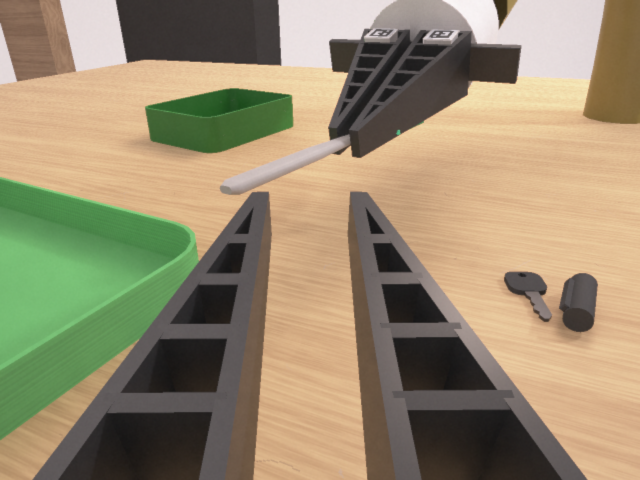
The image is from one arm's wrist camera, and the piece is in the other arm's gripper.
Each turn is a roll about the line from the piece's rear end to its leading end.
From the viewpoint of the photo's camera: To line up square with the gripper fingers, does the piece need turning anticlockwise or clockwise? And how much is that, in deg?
0.0 degrees
